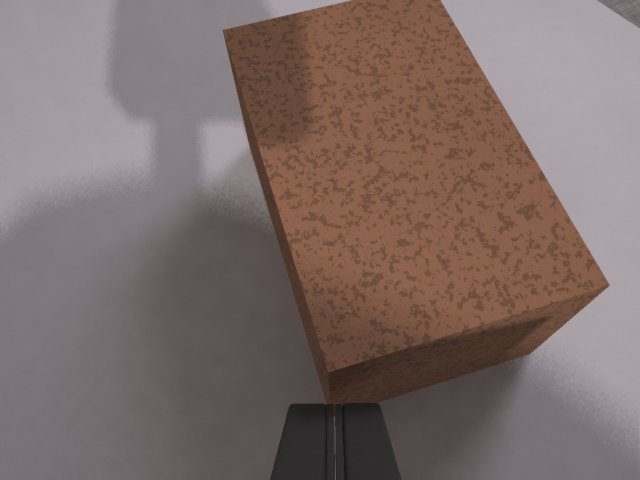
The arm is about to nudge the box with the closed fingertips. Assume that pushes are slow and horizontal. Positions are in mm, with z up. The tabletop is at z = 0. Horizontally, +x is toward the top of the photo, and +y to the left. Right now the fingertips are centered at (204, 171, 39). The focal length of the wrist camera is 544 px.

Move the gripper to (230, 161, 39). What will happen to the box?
It slides along with almost no turn.
